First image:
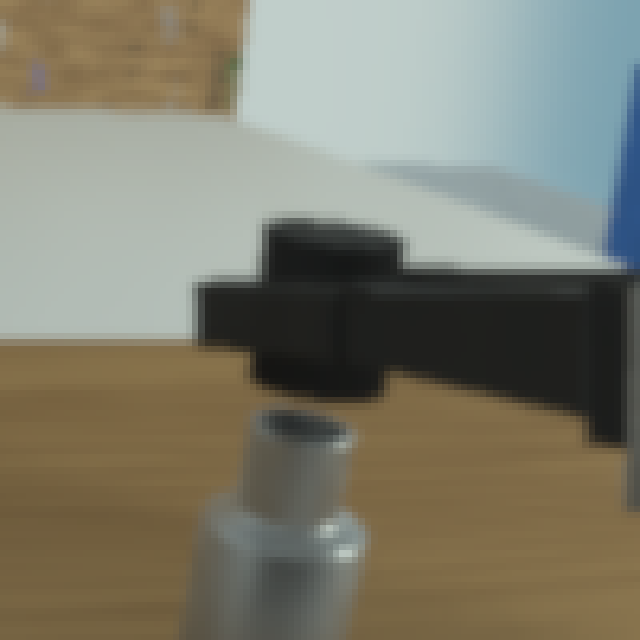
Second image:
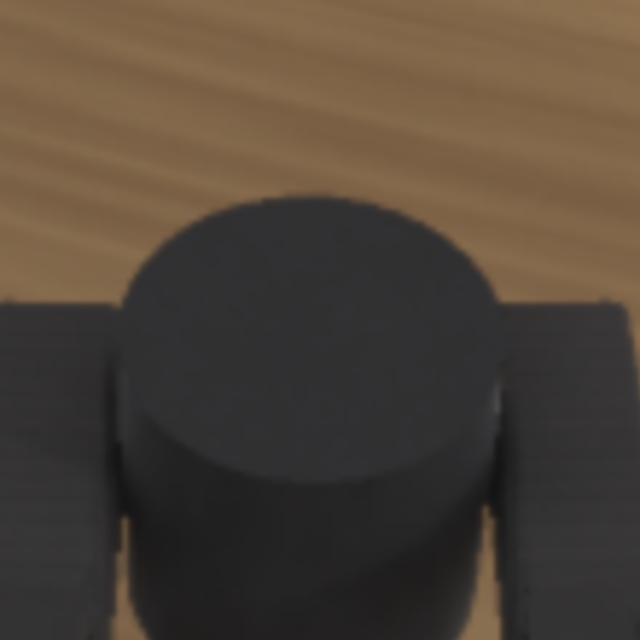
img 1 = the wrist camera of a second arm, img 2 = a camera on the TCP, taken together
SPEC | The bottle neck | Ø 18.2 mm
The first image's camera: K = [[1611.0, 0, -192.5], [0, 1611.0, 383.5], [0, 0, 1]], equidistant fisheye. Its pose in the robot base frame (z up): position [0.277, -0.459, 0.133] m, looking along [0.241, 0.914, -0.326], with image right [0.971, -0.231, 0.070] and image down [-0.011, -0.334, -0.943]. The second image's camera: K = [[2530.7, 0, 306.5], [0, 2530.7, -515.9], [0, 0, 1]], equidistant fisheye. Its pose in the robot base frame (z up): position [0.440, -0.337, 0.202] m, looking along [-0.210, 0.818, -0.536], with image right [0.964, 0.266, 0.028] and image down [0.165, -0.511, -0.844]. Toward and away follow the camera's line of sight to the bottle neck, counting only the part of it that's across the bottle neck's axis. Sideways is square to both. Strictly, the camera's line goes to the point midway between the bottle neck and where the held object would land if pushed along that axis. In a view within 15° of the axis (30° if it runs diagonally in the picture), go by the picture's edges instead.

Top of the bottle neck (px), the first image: x=302, y=425
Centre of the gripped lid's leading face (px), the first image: x=316, y=383
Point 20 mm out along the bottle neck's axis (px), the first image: x=322, y=310
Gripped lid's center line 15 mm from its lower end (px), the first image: x=327, y=294
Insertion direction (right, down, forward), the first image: [-0.07, 0.94, 0.33]
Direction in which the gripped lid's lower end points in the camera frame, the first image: [-0.04, 0.96, 0.28]
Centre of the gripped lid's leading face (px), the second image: x=301, y=574
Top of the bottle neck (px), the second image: x=303, y=615
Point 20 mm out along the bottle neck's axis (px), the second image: x=312, y=452
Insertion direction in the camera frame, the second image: [-0.03, 0.84, 0.54]
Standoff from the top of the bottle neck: 8.0 mm
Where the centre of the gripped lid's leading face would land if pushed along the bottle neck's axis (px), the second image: x=298, y=636
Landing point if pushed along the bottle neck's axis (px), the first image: x=308, y=429
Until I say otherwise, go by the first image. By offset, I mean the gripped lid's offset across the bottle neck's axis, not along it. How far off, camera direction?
1.4 mm too close to the camera.
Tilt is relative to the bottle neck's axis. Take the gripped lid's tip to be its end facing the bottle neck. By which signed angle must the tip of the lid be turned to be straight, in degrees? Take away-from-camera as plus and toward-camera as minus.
+2°
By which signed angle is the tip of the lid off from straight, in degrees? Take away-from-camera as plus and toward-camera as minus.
-2°
